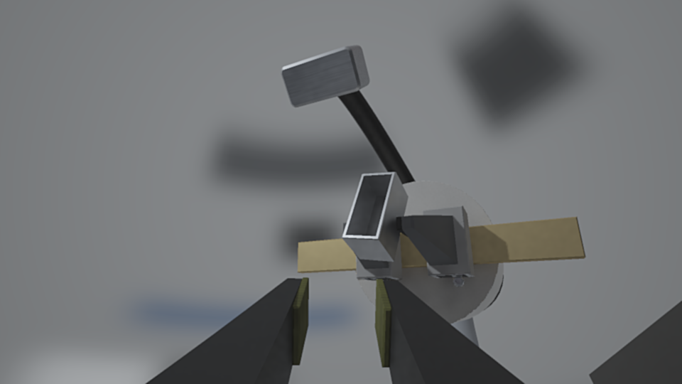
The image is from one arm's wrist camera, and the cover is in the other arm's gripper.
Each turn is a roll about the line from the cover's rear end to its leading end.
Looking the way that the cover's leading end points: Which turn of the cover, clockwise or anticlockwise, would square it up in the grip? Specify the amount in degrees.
9 deg clockwise
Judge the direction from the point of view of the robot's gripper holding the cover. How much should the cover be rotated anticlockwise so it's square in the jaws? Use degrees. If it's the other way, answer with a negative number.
-9
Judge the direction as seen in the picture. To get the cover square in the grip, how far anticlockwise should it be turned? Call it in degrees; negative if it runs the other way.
9
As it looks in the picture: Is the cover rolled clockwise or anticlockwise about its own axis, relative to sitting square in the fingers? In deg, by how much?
9 deg clockwise
